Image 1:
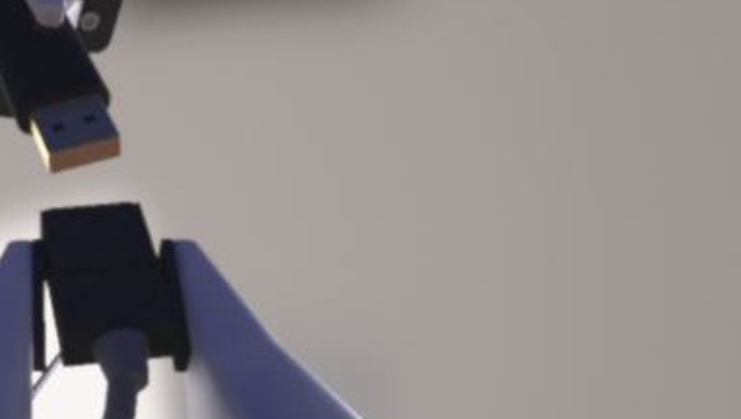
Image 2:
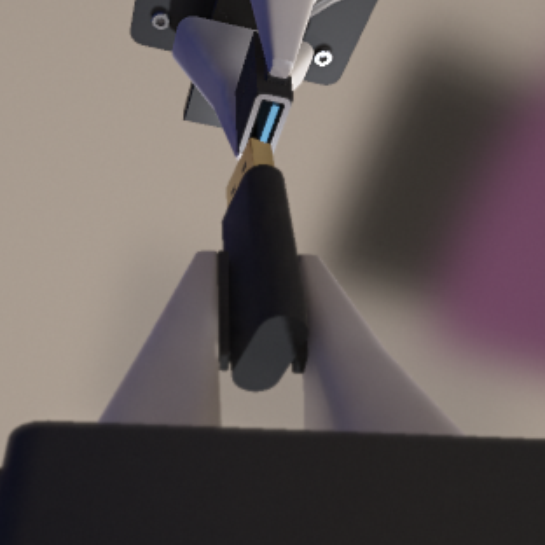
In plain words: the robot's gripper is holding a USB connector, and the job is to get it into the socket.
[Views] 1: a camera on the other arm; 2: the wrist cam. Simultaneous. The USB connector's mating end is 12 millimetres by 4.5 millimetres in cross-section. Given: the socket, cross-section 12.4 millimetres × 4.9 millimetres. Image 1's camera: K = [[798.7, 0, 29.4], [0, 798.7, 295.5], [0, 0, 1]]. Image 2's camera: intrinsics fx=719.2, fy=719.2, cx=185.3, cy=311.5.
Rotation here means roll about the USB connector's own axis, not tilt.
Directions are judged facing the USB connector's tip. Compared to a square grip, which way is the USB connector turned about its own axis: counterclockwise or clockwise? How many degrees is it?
19° counterclockwise
